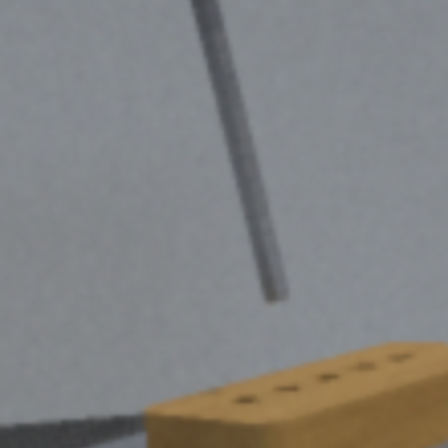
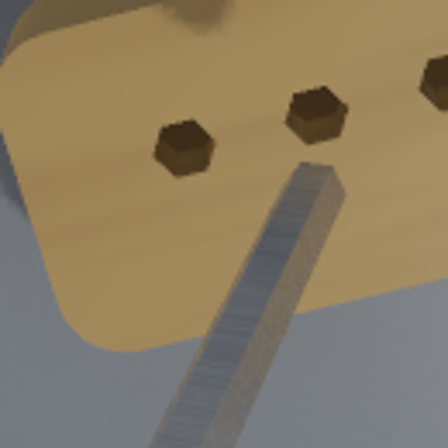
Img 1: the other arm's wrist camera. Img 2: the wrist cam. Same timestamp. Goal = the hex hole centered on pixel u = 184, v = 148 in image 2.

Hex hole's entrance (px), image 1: (244, 400)
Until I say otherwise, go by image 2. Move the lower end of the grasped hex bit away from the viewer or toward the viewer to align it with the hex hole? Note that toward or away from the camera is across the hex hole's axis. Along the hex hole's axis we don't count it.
Away
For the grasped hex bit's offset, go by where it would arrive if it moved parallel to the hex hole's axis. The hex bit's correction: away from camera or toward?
Away from the camera.
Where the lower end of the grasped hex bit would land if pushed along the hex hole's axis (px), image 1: (283, 389)
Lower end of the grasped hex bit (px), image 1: (277, 298)
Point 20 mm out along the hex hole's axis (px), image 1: (234, 261)
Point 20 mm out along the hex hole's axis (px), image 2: (178, 264)
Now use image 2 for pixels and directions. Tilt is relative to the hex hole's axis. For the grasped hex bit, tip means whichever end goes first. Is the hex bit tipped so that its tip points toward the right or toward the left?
Its tip points toward the right.
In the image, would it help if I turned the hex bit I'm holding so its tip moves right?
No
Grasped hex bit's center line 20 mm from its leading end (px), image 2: (242, 339)
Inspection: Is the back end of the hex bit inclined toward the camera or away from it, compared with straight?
The back end is inclined 3° away from the camera.
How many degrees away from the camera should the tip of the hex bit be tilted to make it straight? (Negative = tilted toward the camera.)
3°
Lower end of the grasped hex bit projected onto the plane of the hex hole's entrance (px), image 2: (306, 116)
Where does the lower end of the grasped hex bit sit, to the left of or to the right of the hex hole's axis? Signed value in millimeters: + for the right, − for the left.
8.8
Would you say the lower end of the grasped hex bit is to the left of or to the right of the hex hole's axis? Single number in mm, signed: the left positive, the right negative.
-8.8
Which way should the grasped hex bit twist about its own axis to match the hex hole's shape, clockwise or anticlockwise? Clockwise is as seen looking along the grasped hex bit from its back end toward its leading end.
Anticlockwise
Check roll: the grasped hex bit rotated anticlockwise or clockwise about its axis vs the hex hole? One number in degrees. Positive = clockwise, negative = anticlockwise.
17
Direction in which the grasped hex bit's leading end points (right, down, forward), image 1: [0.24, 0.86, 0.45]
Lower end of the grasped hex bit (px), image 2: (315, 187)
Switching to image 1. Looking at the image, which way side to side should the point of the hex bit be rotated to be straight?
Left
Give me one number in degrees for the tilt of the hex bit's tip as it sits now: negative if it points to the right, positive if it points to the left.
-10°
